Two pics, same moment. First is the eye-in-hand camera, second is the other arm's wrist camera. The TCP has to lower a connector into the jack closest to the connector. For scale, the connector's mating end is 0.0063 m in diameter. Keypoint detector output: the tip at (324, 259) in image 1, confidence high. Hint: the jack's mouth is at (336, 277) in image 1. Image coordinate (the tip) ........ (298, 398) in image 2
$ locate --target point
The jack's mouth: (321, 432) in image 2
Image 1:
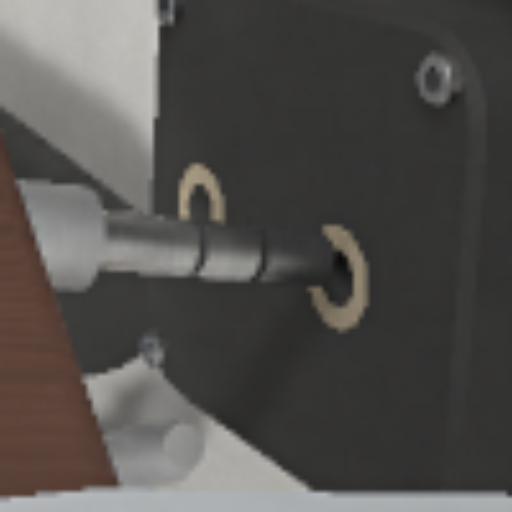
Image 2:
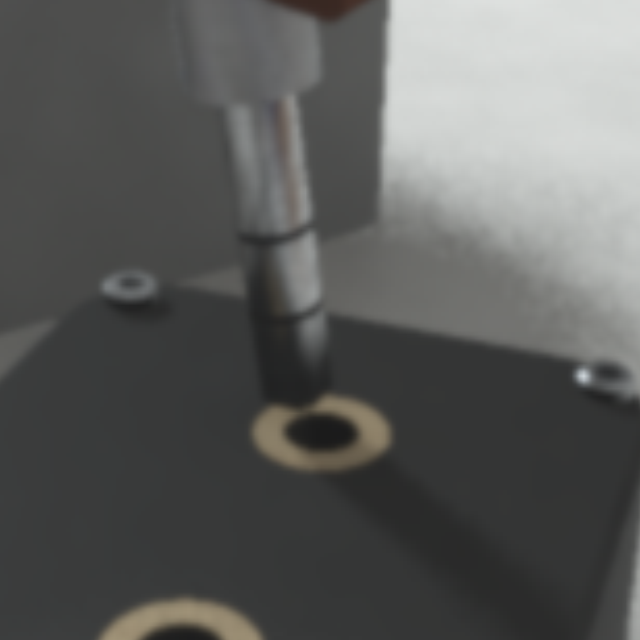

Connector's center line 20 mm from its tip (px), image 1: (164, 245)
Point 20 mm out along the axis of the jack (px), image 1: (177, 291)
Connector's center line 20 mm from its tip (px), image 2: (268, 192)
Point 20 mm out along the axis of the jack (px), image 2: (329, 228)
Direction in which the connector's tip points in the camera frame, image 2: [0.08, 0.91, 0.41]
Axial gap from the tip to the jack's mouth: 2.3 mm
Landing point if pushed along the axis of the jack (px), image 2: (297, 421)
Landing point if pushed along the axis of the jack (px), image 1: (343, 257)

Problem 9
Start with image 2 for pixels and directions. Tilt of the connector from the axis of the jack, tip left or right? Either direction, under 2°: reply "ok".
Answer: Right

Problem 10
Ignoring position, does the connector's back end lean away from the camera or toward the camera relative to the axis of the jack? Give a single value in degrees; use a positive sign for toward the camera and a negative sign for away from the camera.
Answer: -1

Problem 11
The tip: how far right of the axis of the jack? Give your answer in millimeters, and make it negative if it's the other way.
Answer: -2.1

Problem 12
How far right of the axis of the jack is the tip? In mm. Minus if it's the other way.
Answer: -2.1

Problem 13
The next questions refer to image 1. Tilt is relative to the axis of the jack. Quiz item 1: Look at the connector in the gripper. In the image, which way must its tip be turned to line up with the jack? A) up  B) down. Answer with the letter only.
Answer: A

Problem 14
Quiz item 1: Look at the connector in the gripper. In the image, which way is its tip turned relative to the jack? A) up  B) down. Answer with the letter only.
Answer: B
